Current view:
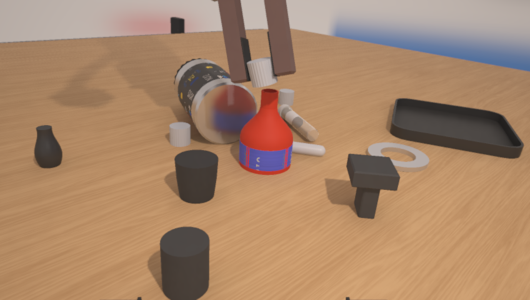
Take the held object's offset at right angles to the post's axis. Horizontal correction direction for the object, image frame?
right
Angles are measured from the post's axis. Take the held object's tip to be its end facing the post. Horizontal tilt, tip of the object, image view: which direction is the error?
Right
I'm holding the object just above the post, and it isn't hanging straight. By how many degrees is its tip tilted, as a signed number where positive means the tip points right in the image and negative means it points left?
16°
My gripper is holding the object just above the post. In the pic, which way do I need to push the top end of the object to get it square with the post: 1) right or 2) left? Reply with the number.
1
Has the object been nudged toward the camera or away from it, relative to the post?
Toward it
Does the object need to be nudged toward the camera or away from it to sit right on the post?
Away from it
